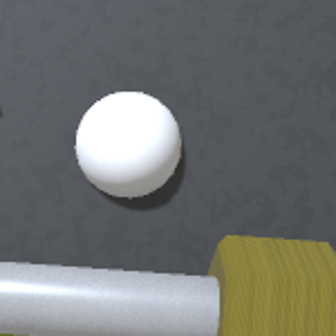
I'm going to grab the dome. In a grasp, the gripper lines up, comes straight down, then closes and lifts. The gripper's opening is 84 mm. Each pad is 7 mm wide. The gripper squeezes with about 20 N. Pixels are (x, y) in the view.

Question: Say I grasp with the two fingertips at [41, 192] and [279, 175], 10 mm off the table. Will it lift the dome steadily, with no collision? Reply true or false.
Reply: false
